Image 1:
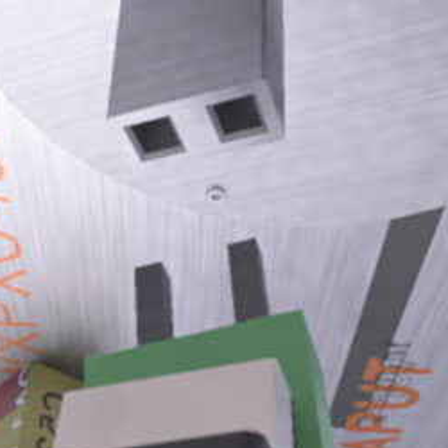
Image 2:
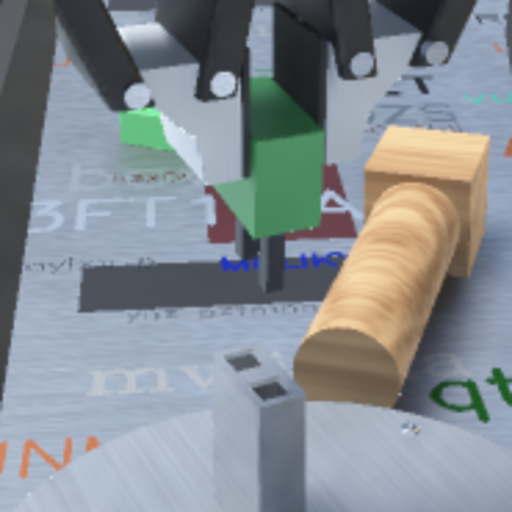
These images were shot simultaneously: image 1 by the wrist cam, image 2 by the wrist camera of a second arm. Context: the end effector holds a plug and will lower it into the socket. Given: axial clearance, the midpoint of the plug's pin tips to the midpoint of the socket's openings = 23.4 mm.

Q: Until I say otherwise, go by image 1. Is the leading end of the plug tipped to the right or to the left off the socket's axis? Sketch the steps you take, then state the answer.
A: Leading end at x=198, y=261
10 mm back along its center line: x=203, y=326
If it were straight, that would be at x=195, y=327
The difference has a component of 8.3 px to the right
At about 8.4 px/mm, that's 8.3 / 8.4 = 1.0 mm
Its tail end leans asin(1.0 / 10) = 6° that way, so its leading end points to the left
Final answer: Left
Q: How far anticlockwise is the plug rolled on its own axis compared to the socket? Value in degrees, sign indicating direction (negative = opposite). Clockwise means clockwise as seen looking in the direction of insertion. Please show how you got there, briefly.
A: Across its leading end, its midline runs from x=139, y=276 to x=258, y=246
Matched to the socket, that would run from x=140, y=278 to x=258, y=244
So it's rolled about 3° clockwise
Final answer: -3
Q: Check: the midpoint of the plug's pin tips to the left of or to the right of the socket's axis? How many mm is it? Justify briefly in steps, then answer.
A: Leading end at x=198, y=261, socket at x=195, y=129
Gap along the axis ≈ 23.4 mm
Pushed straight in, it lands at x=204, y=127
Its miss has a component of 8.5 px to the right
Scale that way ≈ 7.29 px/mm
Offset = 8.5 / 7.29 = 1.2 mm
Final answer: 1.2 mm right
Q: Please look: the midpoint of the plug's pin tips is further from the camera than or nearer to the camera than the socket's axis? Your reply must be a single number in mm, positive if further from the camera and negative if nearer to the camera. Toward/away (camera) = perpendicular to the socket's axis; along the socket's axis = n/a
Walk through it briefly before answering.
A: Image 1: leading end at x=198, y=261, socket at x=195, y=129
Image 2: leading end at x=258, y=270, socket at x=257, y=373
Let g be the gap along the axis, d the offset away from image 1's camera, and s the offset to the right in image 1
s ≈ 1.2 mm
In image 1 it looks 15.6 mm out along the axis: 0.68 g + 0.73 d = 15.6
In image 2 it looks 0.5 mm across the axis (right is positive): -1.0 d + 0.06 s = 0.5
Solving: g = 23.4 mm, d = -0.4 mm
Final answer: -0.4
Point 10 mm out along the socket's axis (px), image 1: x=192, y=183
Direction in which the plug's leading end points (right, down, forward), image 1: [-0.07, -0.86, 0.50]
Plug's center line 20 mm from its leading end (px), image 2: x=261, y=179
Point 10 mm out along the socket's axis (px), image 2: x=257, y=329
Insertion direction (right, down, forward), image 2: [0.00, 0.94, 0.33]
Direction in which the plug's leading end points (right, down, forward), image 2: [-0.04, 0.91, 0.42]
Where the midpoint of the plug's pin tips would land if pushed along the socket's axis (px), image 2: x=260, y=376
